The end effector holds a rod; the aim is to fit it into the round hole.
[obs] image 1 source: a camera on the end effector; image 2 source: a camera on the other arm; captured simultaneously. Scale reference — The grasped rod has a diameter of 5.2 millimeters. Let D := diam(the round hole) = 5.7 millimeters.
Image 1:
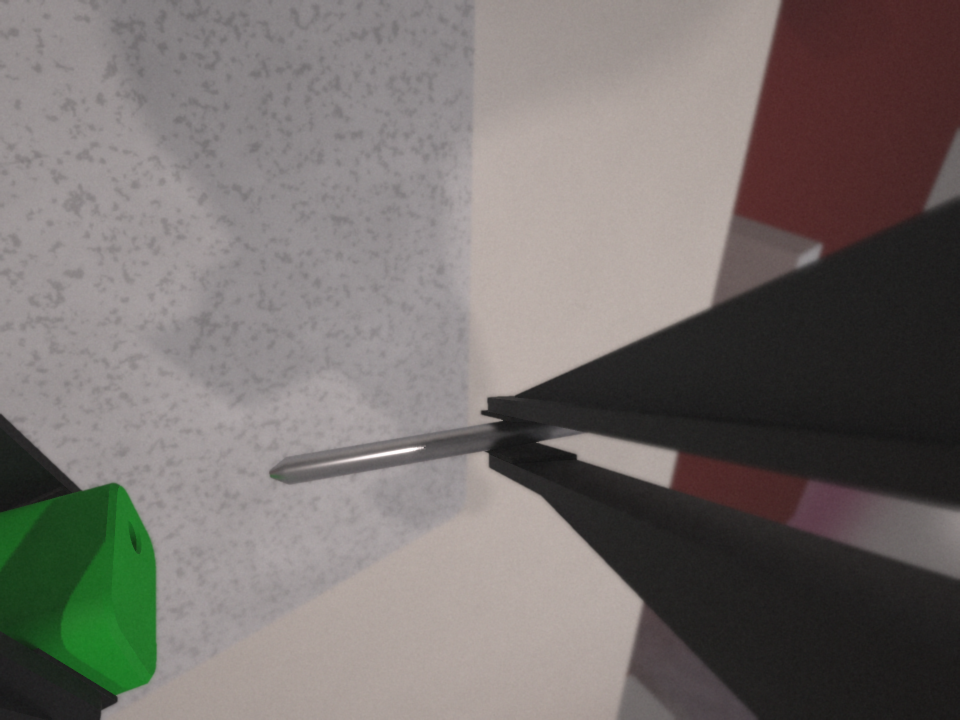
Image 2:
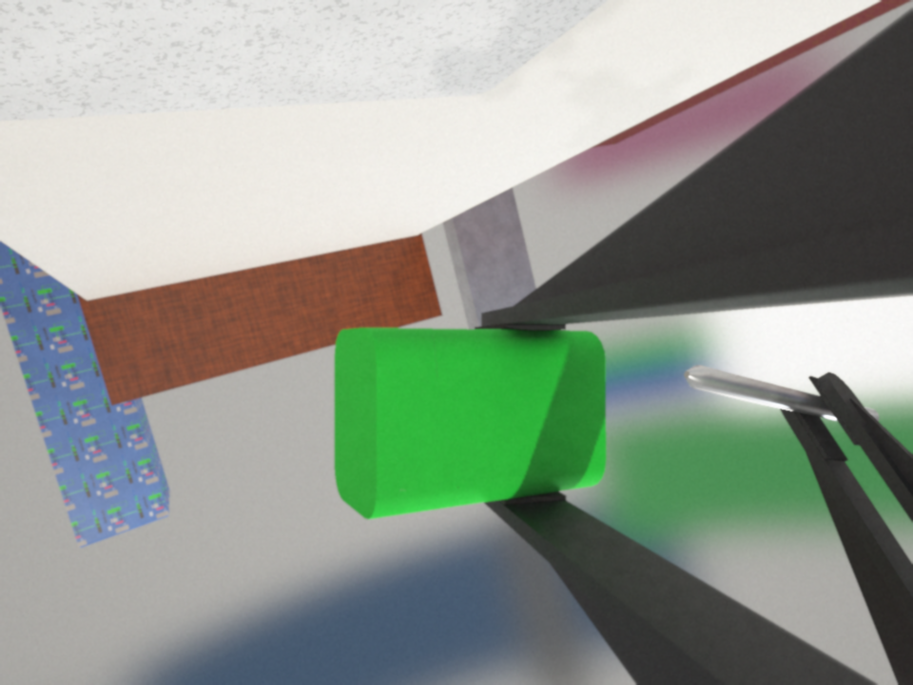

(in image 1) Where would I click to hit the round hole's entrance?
(135, 535)
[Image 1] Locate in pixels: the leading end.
(270, 473)
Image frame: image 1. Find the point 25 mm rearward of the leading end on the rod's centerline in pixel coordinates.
(406, 450)
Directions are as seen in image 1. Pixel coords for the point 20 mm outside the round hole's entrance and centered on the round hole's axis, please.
(251, 500)
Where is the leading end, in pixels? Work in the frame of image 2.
(686, 374)
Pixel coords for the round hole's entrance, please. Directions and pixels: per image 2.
(574, 366)
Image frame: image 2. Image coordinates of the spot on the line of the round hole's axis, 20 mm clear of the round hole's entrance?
(645, 365)
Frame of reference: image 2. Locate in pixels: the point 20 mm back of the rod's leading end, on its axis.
(748, 389)
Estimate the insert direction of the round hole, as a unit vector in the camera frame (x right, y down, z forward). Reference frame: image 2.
[-0.88, 0.00, -0.47]
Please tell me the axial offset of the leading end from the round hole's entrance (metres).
0.0246 m
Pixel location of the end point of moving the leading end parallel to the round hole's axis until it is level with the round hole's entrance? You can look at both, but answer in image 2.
(598, 377)
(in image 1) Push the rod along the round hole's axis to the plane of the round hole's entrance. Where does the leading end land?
(120, 516)
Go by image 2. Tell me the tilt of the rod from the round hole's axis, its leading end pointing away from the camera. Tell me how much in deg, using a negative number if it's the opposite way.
1
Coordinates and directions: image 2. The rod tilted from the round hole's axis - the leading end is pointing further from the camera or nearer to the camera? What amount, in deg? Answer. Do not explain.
further, 1 degree
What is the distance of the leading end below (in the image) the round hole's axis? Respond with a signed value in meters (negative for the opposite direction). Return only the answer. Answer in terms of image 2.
0.0023
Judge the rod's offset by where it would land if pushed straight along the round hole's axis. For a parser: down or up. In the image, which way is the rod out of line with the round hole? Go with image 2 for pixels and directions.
down
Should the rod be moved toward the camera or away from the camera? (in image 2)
away from the camera
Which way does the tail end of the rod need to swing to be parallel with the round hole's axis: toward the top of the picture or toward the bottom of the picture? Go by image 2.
up
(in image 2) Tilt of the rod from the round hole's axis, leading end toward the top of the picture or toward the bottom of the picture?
up
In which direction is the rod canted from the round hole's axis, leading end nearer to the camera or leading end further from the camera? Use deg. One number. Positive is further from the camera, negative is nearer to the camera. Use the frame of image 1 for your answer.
9
